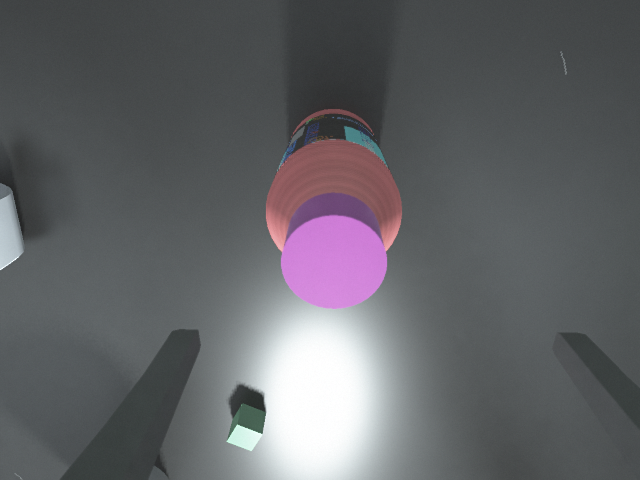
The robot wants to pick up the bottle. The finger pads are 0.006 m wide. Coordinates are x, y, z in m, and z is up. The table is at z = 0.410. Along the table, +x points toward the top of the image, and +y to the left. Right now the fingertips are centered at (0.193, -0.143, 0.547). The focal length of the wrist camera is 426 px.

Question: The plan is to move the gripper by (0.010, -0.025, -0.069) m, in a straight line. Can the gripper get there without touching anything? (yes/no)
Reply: no
